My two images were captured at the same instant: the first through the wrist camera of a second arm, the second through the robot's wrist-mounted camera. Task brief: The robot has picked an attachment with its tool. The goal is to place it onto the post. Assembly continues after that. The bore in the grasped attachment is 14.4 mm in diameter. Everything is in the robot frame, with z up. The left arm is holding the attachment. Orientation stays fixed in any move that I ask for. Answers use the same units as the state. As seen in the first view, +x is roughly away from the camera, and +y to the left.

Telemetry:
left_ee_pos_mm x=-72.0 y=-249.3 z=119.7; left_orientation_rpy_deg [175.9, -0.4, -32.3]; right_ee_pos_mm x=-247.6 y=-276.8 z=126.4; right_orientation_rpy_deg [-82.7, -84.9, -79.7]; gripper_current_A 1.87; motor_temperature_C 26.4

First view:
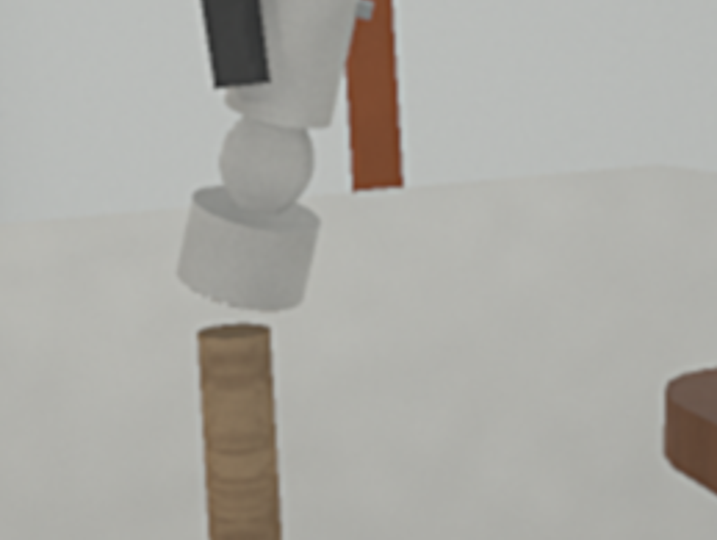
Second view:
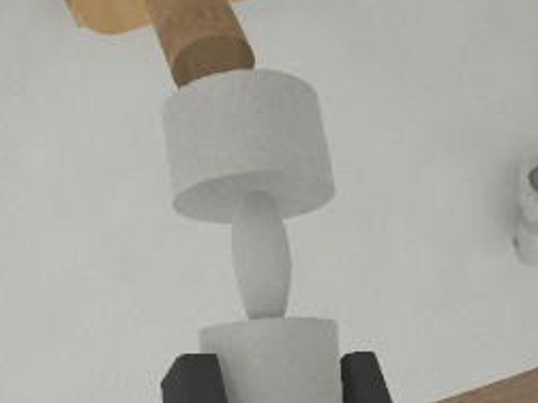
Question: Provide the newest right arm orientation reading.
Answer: [-82.7, -84.9, -79.7]
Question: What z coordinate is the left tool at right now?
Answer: 119.7
